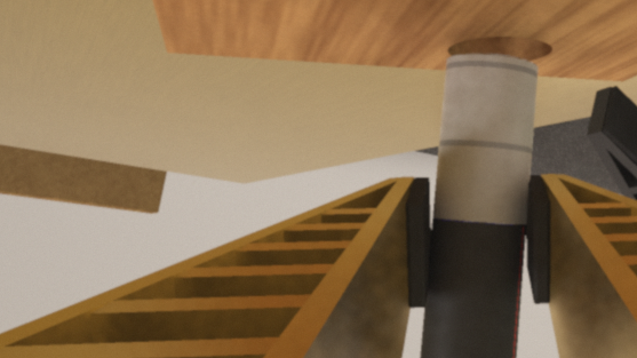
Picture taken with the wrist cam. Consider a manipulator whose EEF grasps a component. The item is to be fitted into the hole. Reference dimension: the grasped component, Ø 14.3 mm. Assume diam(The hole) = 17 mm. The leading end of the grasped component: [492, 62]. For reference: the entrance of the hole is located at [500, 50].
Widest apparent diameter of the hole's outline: 104 px
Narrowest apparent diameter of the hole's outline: 27 px
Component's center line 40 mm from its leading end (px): [471, 324]
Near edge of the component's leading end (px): [492, 52]
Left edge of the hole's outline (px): [447, 51]
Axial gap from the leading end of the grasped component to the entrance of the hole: 3.0 mm
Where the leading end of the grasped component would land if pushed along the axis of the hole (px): [492, 43]
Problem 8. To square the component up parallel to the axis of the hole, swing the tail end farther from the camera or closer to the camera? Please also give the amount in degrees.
Closer, 3°
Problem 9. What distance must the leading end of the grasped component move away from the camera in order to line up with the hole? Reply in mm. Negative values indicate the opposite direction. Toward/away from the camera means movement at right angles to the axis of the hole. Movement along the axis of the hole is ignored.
4.7
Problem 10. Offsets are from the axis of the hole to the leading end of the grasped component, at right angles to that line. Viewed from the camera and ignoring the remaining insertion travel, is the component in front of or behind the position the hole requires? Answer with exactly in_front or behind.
in_front
